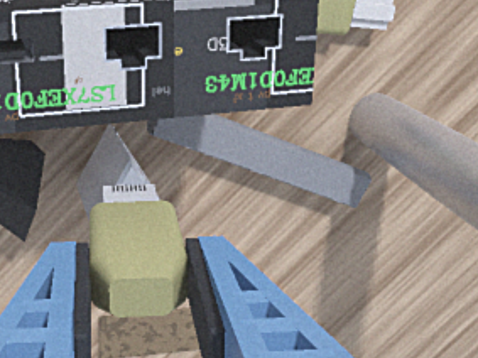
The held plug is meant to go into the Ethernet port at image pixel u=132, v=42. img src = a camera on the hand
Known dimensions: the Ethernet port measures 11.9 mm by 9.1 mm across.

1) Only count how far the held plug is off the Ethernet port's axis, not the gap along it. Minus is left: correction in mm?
1 mm
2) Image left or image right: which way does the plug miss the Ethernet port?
Image left
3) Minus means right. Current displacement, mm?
1 mm
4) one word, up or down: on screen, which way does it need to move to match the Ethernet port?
up
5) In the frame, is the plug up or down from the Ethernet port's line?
It's down from the line in the frame.
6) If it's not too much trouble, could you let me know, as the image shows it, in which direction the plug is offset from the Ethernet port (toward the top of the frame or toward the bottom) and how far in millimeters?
Toward the bottom of the frame, 35 mm
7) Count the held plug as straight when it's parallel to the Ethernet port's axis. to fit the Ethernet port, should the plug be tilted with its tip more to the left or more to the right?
left
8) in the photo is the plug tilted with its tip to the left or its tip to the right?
right
